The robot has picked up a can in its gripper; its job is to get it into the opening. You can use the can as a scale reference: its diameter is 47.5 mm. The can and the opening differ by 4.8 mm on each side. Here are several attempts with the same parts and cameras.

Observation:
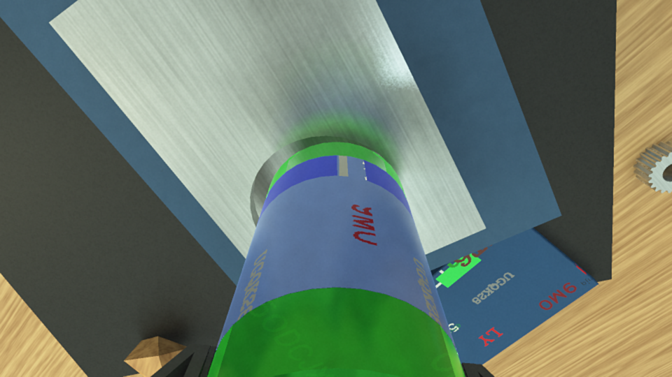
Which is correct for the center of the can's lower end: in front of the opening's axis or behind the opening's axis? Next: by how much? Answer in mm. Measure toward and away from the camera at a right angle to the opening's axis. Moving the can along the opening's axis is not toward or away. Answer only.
in front, 5.8 mm

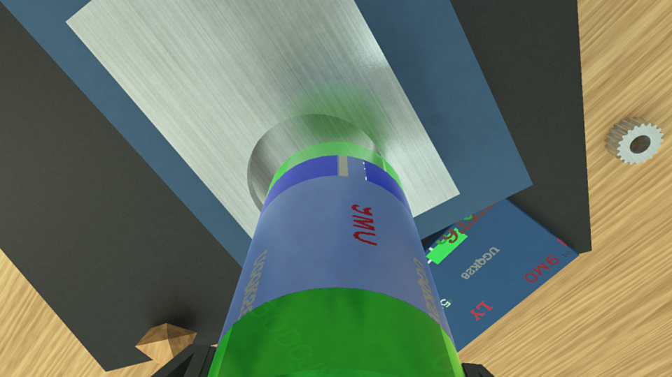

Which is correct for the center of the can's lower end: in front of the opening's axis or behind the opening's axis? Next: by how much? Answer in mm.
in front, 4.5 mm

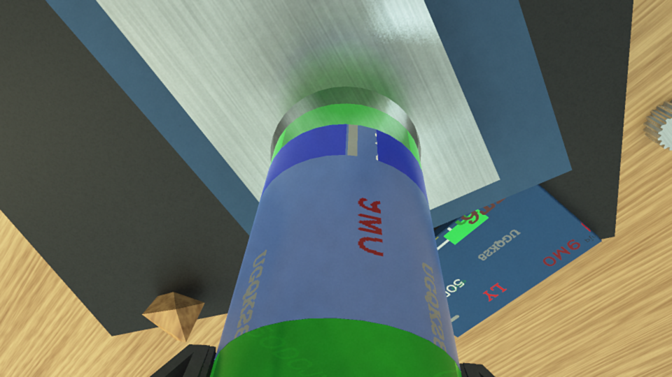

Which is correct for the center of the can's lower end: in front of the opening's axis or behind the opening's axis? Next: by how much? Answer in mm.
in front, 8.1 mm

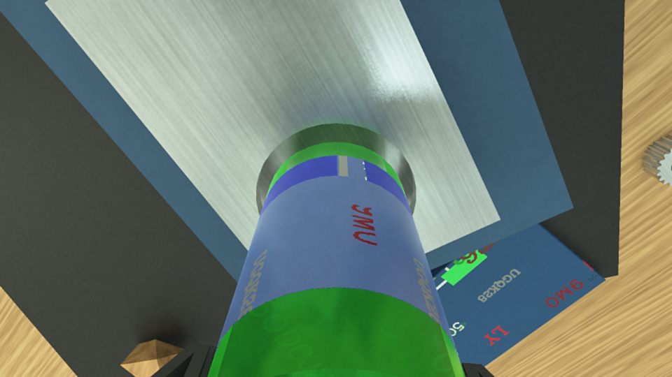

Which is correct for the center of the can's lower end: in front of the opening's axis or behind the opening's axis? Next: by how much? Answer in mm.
0.0 mm

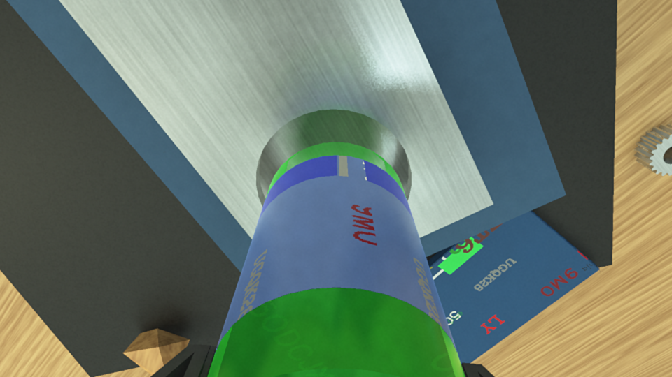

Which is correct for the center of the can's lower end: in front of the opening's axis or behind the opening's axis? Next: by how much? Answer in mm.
behind, 2.9 mm

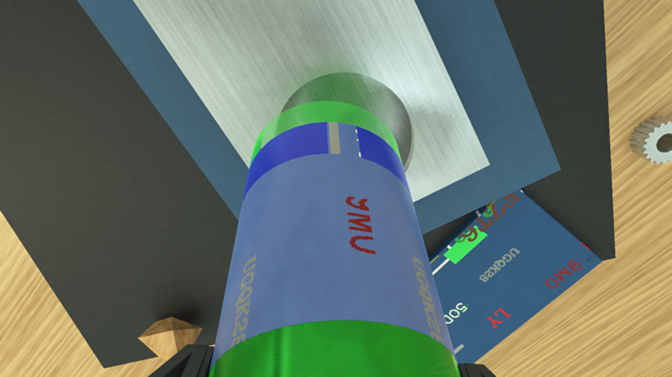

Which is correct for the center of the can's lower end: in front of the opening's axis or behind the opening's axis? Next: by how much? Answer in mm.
in front, 2.8 mm

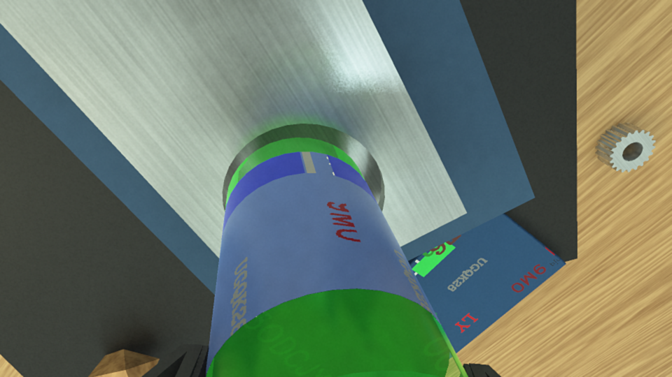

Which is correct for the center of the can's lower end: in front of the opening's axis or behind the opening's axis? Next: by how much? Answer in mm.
in front, 1.7 mm
